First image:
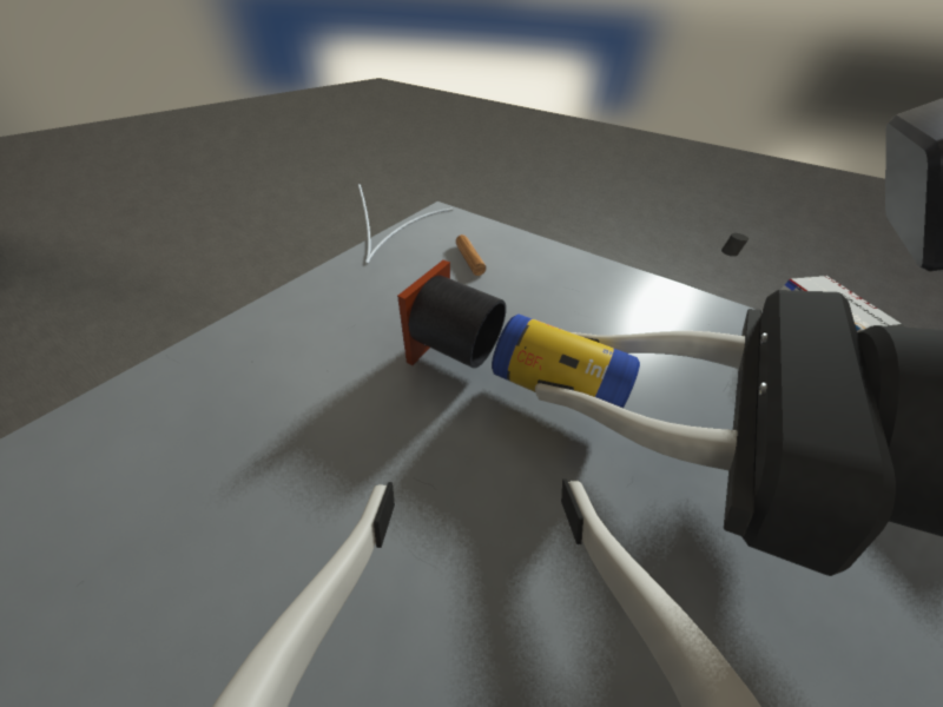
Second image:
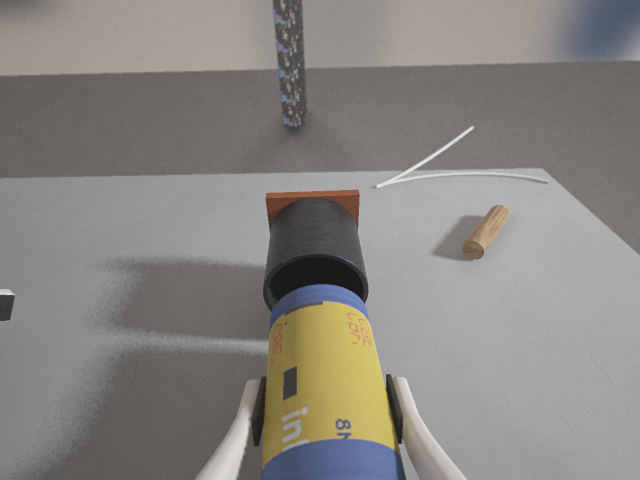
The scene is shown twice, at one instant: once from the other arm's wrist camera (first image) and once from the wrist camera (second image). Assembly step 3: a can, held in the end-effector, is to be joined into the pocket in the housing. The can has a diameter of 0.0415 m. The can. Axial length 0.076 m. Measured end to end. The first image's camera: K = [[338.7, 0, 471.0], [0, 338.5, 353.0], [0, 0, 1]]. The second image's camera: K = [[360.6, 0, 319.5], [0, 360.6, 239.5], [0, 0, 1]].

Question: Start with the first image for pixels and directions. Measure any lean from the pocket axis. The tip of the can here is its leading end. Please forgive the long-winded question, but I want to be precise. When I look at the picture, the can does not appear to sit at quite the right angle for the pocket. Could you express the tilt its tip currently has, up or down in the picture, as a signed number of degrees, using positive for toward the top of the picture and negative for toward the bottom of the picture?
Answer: -2.1°

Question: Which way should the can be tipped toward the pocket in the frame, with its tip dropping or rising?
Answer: rising

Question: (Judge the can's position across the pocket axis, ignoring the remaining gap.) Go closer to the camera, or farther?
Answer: Closer.

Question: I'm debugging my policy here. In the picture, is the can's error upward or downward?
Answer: Downward

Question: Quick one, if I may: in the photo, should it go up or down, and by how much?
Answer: Up, 1.2 mm

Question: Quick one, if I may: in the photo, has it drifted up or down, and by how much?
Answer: Down, 1.2 mm
